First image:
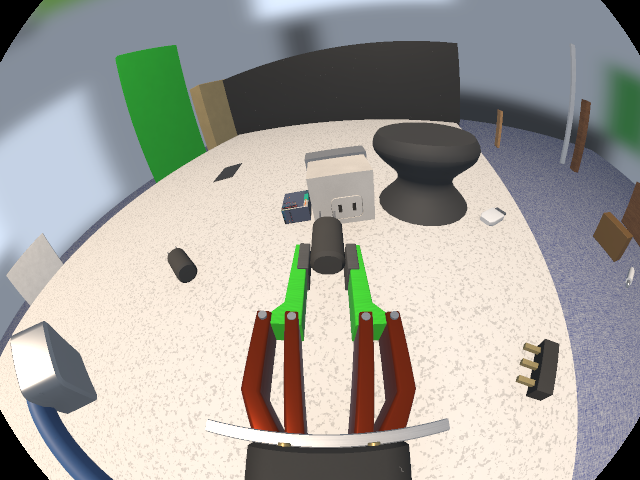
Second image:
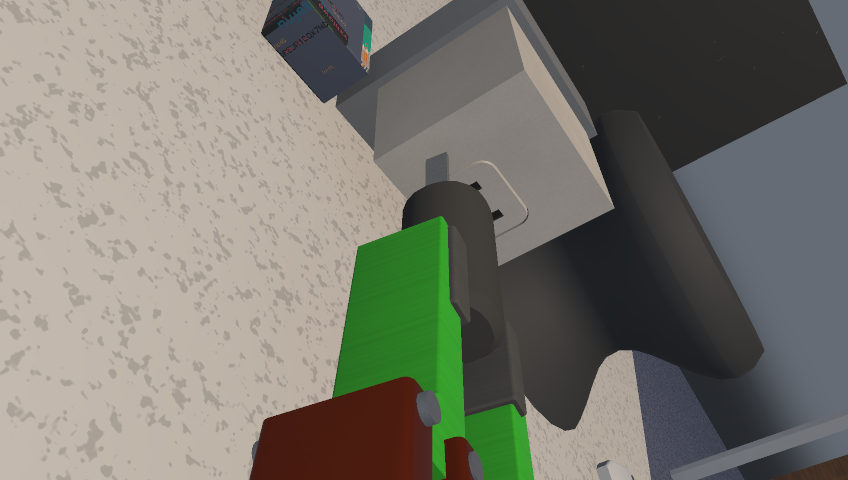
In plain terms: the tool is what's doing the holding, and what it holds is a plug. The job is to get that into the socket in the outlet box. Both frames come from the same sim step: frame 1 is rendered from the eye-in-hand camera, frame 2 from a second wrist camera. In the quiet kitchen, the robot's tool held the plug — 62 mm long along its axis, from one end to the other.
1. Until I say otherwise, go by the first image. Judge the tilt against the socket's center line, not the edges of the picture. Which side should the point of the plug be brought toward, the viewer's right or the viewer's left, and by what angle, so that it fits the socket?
The viewer's left, 2°

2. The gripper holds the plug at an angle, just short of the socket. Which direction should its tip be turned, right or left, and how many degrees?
Left, 2 degrees

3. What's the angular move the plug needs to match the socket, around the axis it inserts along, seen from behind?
9 degrees counterclockwise

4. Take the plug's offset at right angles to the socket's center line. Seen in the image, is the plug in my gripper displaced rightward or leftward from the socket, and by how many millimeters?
Leftward, 18.5 mm

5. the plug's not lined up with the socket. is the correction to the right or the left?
to the right
